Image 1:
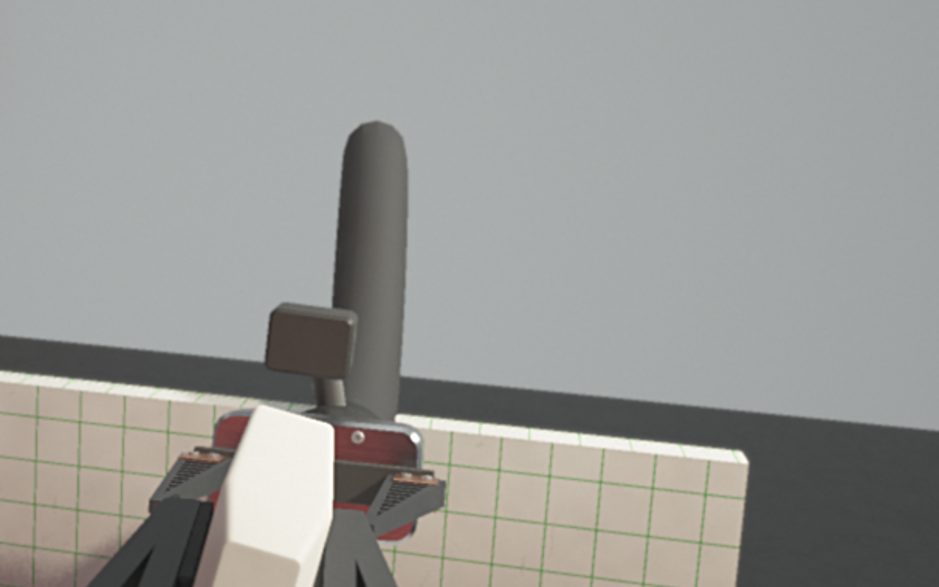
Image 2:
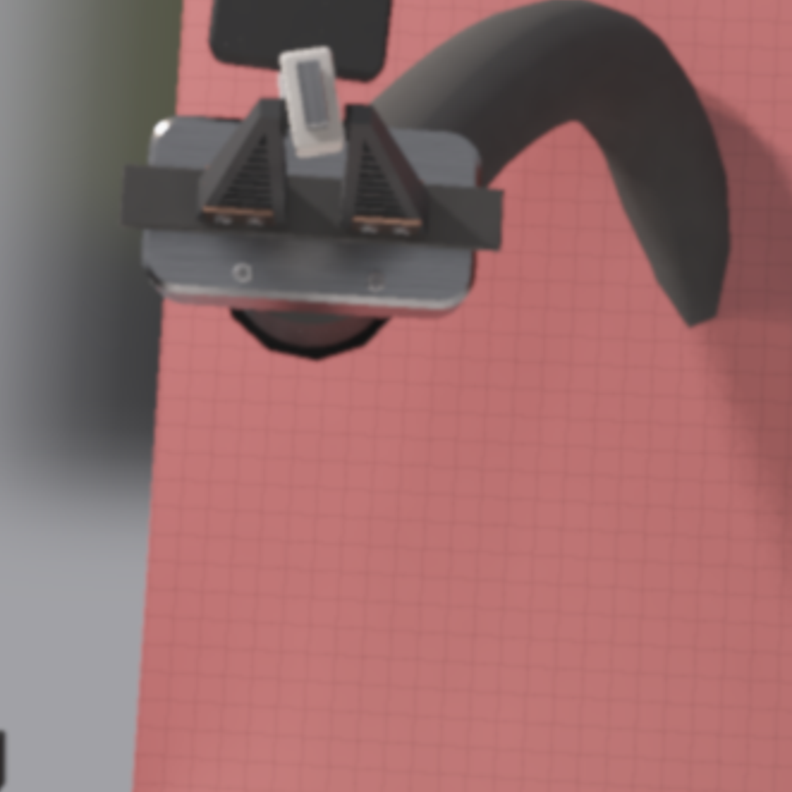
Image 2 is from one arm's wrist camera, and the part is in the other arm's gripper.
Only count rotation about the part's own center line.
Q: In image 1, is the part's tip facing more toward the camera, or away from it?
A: Away
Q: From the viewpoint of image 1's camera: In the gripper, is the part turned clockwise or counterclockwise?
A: Clockwise
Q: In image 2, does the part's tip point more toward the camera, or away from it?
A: Toward
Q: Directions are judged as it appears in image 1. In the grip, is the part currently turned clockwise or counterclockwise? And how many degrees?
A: Clockwise, 12 degrees
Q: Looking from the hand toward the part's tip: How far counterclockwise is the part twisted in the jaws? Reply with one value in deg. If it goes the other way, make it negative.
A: -12
